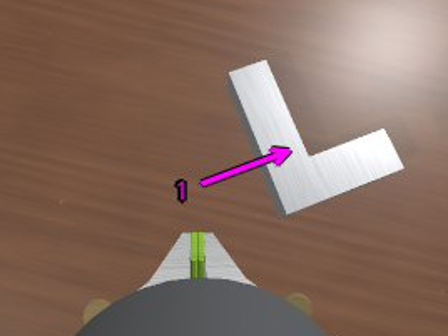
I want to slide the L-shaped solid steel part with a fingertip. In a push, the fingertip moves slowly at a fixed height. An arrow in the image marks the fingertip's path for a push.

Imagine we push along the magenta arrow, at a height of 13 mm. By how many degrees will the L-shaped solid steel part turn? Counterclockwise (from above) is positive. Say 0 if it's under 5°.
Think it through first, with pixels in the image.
The push goes from (202, 183) to (287, 151).
In the image, it goes mostly right.
The center of mass is at (299, 147).
The push's line passes through the center of mass.
Pushing right, through the center of mass, slides it with almost no turn.
Answer: 0
